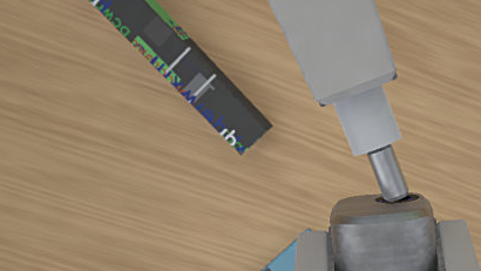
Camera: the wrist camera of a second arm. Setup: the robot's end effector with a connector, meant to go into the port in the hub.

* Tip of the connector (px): (398, 198)
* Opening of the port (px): (397, 198)
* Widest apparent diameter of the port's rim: 29 px
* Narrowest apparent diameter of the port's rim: 6 px
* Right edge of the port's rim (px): (411, 197)
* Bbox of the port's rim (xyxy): [382, 195, 411, 201]
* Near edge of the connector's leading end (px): (398, 199)
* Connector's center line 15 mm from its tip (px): (370, 126)
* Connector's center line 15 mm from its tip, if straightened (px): (391, 121)
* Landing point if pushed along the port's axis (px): (398, 202)

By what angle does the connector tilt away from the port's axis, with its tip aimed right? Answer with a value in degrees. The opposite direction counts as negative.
17

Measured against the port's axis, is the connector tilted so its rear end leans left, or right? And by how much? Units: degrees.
17° left

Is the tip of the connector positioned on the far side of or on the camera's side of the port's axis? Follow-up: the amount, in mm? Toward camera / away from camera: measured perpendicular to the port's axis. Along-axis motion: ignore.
5 mm to the camera's side
